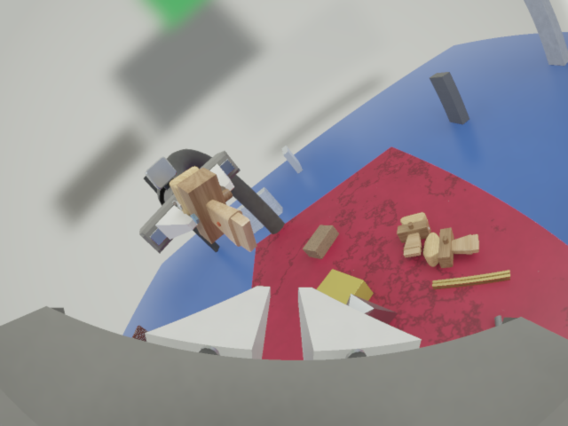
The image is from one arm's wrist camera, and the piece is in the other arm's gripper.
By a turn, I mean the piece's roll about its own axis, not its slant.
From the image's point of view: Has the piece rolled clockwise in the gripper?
yes
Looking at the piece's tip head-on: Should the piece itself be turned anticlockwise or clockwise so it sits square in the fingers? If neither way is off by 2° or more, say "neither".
anticlockwise
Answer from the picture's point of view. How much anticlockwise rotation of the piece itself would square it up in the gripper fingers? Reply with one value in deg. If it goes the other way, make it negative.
12
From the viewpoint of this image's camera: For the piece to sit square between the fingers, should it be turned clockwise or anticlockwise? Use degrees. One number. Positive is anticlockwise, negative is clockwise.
12
